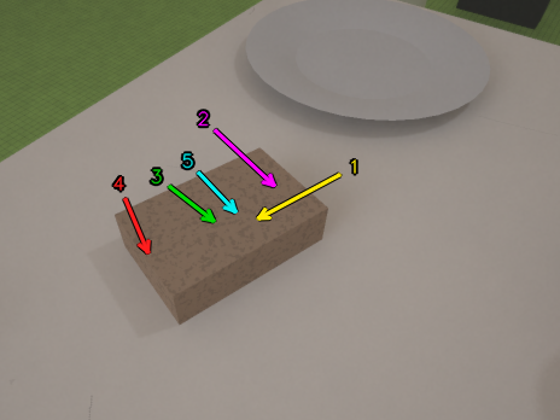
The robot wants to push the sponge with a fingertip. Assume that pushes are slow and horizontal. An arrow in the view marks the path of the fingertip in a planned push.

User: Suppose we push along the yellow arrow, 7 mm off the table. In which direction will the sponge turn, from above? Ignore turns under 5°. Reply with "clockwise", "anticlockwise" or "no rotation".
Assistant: no rotation
